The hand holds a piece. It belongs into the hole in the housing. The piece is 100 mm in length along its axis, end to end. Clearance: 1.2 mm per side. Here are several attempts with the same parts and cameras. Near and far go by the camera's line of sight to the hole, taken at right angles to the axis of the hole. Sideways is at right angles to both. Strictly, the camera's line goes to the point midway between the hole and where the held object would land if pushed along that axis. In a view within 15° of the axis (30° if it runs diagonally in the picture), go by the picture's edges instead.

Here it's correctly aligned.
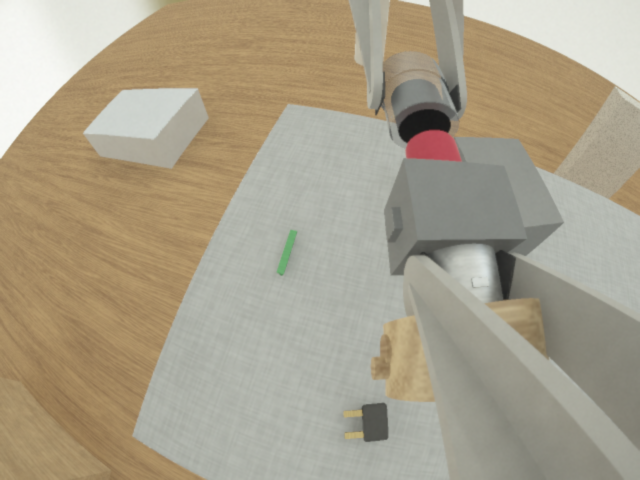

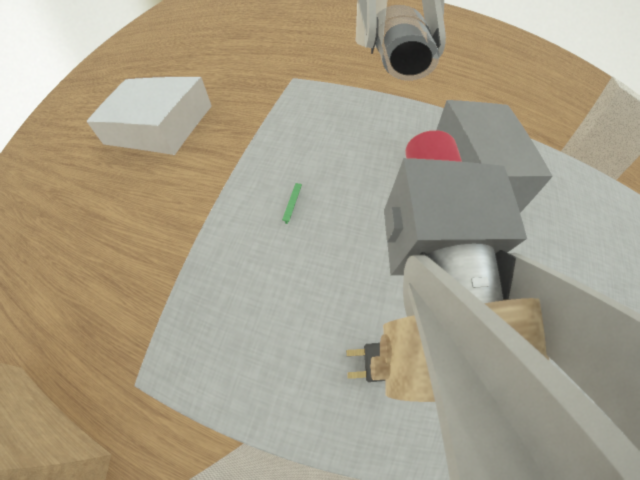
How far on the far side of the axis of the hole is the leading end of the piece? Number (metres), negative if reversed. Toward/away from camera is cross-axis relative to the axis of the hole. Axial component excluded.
+0.0004

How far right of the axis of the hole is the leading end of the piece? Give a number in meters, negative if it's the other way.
-0.0048

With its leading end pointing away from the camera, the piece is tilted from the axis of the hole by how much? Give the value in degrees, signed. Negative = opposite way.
+1.0

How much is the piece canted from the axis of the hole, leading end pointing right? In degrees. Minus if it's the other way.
-0.9

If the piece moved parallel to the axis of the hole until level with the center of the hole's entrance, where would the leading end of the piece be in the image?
(404, 61)

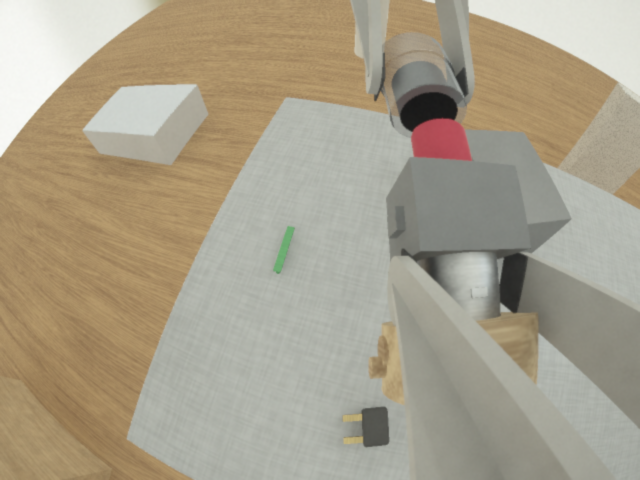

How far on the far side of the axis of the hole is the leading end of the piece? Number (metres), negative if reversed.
+0.0038

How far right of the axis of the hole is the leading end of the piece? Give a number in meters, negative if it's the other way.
+0.0009

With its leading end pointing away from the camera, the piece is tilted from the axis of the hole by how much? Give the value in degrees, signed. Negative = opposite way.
-8.3

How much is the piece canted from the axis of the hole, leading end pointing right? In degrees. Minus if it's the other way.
+4.6

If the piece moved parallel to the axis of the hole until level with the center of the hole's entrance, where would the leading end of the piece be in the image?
(433, 119)

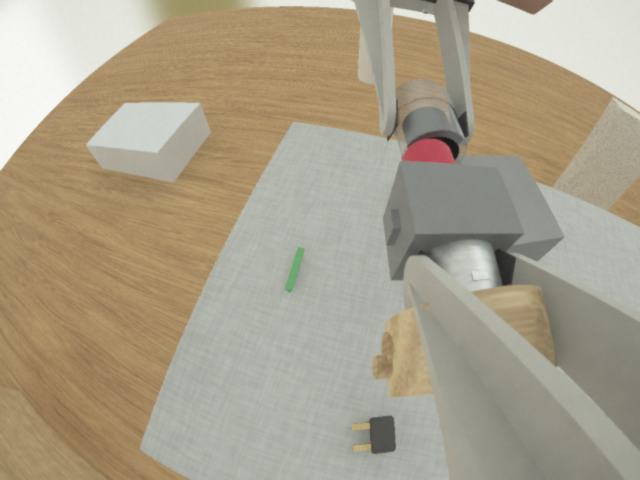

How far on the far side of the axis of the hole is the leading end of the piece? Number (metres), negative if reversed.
-0.0085

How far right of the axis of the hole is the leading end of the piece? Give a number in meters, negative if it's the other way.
-0.0045

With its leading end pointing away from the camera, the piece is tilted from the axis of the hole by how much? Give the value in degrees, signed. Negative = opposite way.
+3.3

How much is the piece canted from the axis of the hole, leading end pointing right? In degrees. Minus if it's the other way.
-1.7

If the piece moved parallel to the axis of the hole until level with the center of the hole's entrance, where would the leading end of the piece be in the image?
(423, 146)

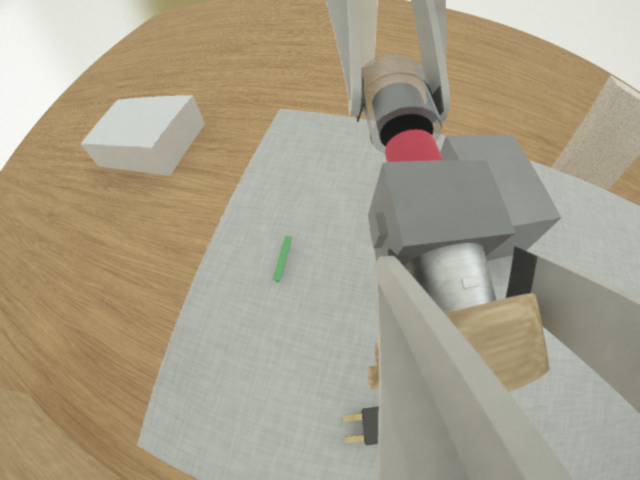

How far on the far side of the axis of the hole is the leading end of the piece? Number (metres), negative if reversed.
-0.0007

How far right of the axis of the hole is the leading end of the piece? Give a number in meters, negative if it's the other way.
-0.0004

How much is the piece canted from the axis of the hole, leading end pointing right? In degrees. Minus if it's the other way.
-3.4

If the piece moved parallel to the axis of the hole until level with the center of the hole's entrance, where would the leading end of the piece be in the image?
(405, 133)

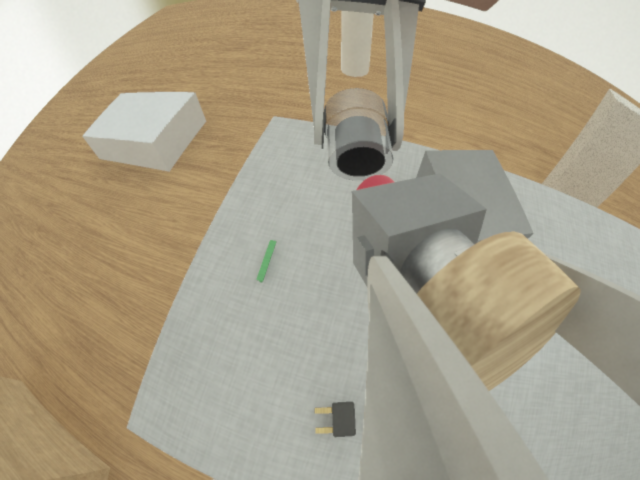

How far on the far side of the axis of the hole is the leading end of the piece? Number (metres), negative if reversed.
+0.0019

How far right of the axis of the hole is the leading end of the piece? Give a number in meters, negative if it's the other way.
+0.0051

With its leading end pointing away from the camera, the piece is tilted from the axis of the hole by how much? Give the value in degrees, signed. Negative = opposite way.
+26.1

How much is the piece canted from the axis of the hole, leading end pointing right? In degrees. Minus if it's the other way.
-21.9

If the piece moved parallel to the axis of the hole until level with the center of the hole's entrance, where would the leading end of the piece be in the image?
(370, 163)

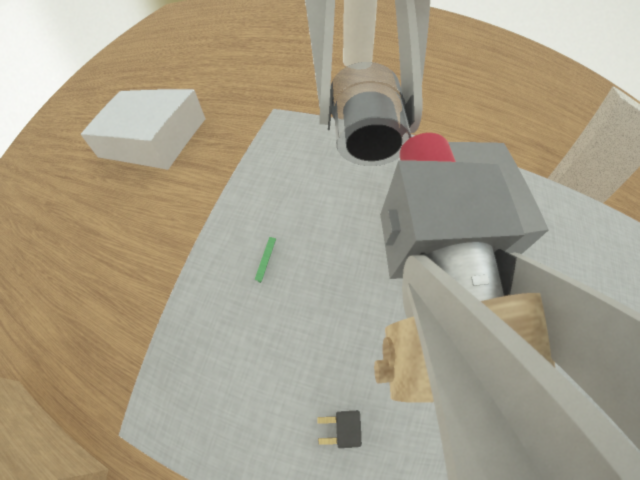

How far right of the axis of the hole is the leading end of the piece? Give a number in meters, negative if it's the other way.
+0.0219

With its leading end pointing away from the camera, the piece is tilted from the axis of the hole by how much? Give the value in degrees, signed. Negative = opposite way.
+1.3

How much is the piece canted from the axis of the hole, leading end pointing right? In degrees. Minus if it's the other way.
-2.8

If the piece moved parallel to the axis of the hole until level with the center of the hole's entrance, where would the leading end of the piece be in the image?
(422, 142)

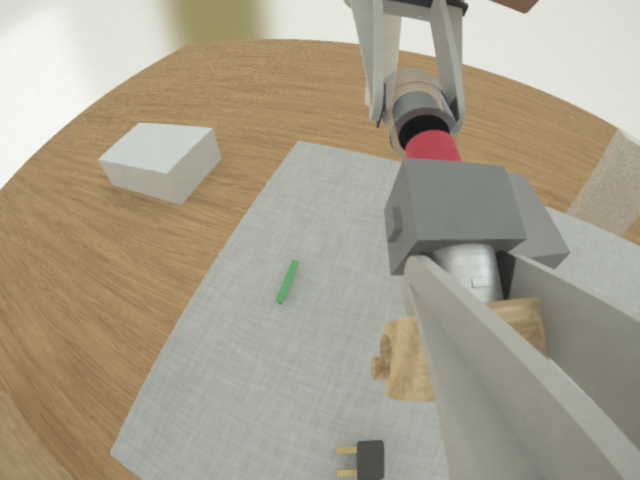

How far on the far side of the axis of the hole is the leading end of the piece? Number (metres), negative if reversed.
-0.0025

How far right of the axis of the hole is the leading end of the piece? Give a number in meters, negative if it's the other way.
+0.0011

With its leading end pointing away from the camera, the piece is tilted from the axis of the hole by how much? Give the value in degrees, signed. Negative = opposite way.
-10.0

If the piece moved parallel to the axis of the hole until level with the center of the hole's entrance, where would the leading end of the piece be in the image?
(425, 132)
